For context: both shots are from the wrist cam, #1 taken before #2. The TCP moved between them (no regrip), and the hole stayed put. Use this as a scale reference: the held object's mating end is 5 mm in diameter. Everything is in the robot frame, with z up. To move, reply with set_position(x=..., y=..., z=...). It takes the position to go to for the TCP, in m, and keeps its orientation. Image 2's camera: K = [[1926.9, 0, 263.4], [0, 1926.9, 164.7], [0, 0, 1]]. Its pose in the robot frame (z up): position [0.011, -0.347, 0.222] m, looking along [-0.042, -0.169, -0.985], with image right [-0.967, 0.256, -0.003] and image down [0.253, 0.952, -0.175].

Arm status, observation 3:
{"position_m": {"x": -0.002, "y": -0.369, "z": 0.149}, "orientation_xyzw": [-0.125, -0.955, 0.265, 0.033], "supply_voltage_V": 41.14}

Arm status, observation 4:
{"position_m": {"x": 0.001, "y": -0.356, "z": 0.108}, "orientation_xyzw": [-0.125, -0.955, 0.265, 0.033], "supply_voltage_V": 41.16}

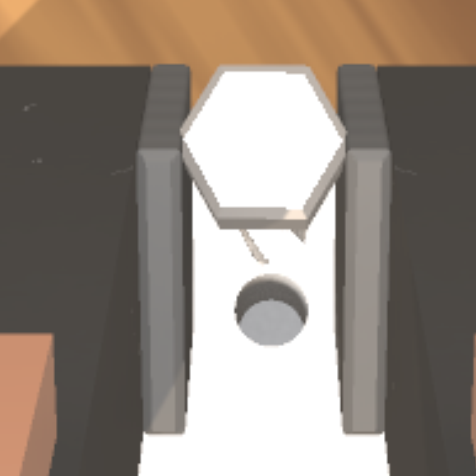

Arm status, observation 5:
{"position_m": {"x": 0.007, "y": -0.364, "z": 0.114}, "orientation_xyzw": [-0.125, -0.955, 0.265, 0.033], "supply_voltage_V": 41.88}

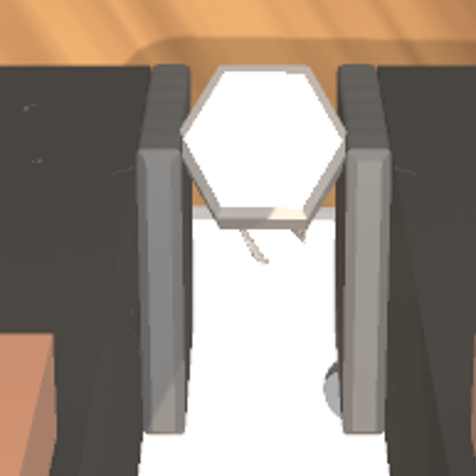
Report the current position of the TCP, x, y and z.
{"x": 0.007, "y": -0.364, "z": 0.114}
